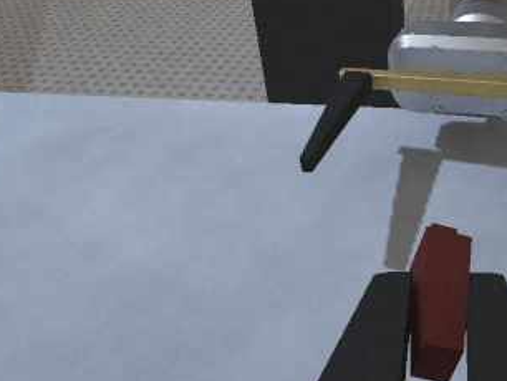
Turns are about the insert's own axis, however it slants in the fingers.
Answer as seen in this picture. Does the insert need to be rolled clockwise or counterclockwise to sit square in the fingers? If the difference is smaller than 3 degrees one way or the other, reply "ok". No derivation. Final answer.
counterclockwise
